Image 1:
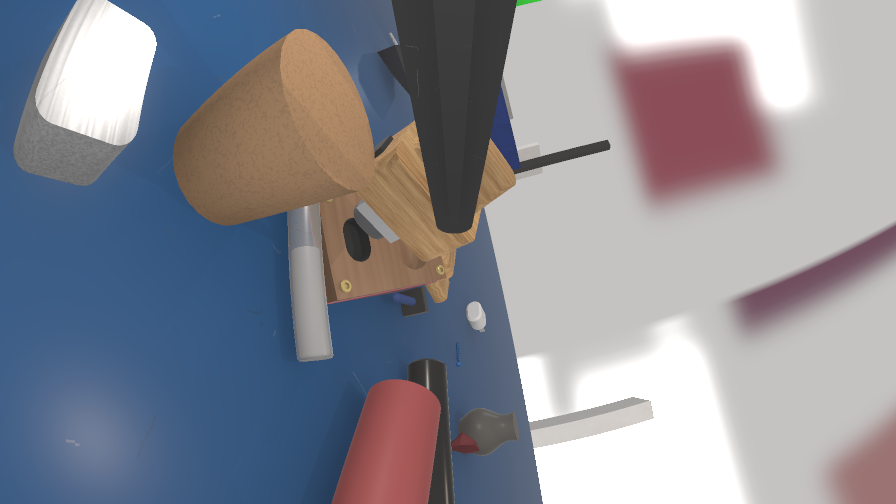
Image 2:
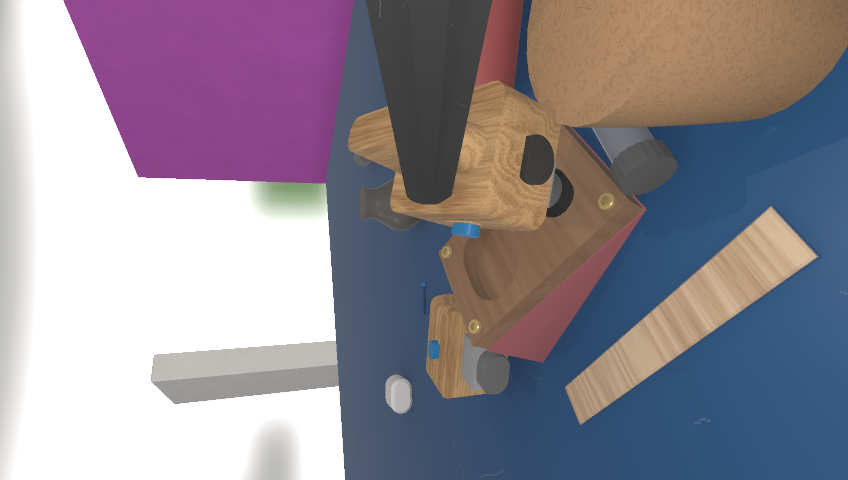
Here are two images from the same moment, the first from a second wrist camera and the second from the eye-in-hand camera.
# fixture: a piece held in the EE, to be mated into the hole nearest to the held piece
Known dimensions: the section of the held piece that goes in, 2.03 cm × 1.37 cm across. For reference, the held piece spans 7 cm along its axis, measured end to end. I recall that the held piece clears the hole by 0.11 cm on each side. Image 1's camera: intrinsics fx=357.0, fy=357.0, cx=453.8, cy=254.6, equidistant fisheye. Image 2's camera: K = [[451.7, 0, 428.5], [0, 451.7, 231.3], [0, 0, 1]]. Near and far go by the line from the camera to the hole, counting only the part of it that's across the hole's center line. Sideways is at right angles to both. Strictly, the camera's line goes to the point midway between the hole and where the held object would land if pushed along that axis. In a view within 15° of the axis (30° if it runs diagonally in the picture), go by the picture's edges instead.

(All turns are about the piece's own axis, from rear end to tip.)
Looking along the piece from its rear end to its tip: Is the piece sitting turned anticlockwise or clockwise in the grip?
Clockwise
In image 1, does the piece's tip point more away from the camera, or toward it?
Away
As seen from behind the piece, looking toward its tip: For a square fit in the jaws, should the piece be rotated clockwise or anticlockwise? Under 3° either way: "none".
Anticlockwise
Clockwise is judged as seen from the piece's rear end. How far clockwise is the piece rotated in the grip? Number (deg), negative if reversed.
+23
